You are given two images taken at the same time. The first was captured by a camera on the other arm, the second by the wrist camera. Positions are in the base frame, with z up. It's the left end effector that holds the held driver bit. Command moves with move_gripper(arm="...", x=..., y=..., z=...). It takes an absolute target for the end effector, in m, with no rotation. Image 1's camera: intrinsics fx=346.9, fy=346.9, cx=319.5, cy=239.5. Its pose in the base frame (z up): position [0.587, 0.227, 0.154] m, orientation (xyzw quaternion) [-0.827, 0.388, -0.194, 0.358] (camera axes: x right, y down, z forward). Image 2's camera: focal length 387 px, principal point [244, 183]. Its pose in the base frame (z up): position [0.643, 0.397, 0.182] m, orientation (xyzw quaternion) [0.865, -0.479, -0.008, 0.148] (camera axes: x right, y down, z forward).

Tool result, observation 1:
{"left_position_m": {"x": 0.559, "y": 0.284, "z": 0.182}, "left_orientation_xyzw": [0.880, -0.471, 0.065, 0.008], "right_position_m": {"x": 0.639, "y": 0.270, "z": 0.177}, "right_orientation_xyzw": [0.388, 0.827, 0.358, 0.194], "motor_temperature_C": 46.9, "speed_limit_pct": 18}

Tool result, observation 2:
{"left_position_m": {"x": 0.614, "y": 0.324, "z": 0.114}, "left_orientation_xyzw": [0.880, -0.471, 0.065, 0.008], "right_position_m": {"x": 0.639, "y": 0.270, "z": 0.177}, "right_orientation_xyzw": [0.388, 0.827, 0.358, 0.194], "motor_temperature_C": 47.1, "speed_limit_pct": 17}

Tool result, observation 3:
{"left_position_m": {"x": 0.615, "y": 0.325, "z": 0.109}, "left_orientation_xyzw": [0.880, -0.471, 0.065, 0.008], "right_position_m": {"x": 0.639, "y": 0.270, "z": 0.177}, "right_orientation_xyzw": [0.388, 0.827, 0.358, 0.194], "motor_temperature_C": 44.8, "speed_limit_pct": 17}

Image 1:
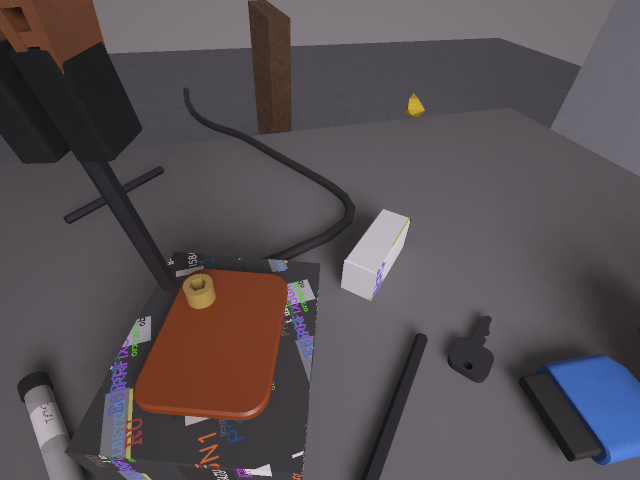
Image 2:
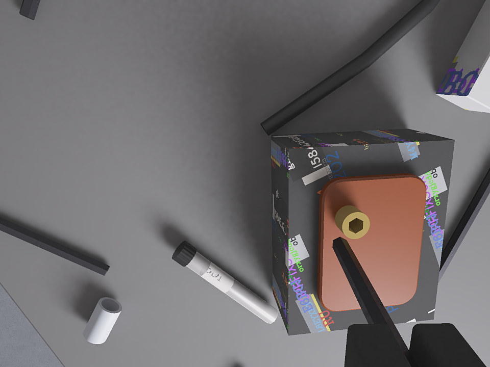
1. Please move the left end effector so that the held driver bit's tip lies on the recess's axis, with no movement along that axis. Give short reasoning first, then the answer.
Now at {"x": 0.615, "y": 0.325, "z": 0.109}
Move by {"x": 0.009, "y": -0.004, "z": 0.000}
x: 0.615 + 0.009 = 0.624
y: 0.325 - 0.004 = 0.321
z: 0.109 + 0.000 = 0.109
Final answer: move_gripper(arm="left", x=0.624, y=0.321, z=0.109)
